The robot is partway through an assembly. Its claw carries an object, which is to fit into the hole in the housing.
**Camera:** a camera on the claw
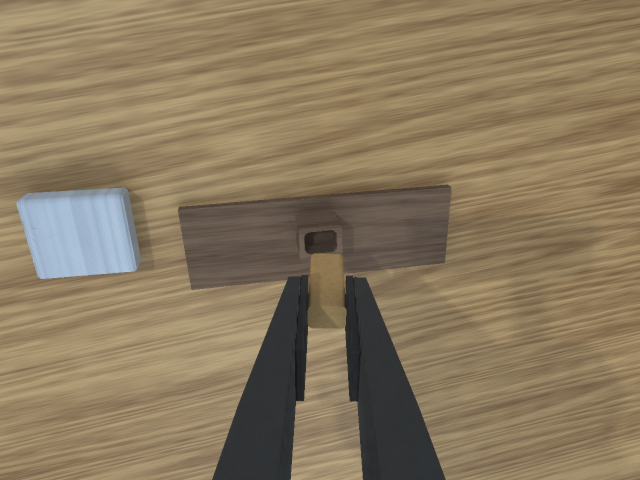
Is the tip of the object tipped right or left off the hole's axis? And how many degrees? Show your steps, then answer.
Tip at (326, 263)
30 mm back along its center line: (326, 313)
If it were straight, that would be at (343, 309)
The difference has a component of 16.4 px left
At about 3.39 px/mm, that's 16.4 / 3.39 = 4.8 mm
Its tail end leans asin(4.8 / 30) = 9° that way, so its tip points right
Answer: Right, 9 degrees
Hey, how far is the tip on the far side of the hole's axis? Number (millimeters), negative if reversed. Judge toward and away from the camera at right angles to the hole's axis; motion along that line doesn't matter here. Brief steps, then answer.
Tip at (326, 263), hole at (320, 242)
Gap along the axis ≈ 20.5 mm
Pushed straight in, it lands at (318, 239)
Its miss has a component of 3.5 px closer to the camera
Scale that way ≈ 2.28 px/mm
Offset = 3.5 / 2.28 = 1.5 mm
Answer: -1.5
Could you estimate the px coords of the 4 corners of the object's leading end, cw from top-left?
(310, 253), (342, 253), (342, 273), (310, 273)
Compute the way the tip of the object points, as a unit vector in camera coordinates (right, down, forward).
[0.00, -0.43, 0.90]
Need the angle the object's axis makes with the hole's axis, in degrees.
9 degrees
